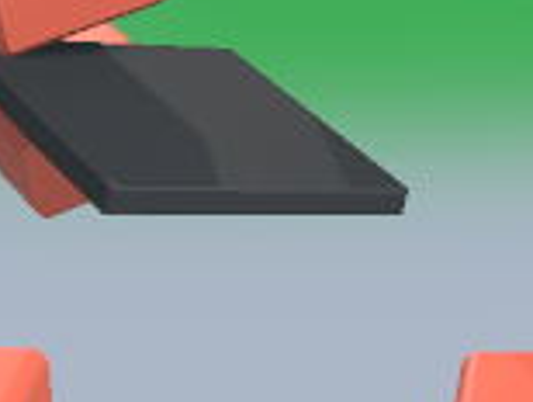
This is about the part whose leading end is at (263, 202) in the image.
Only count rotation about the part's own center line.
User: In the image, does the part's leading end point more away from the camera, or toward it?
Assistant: Toward
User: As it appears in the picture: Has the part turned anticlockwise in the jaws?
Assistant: No
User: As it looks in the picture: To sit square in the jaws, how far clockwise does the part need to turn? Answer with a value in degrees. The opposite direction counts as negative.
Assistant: -24
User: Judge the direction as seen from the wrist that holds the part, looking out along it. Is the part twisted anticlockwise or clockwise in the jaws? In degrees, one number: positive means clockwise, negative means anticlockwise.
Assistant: -24
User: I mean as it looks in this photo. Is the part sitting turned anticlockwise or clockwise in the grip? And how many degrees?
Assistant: Clockwise, 24°
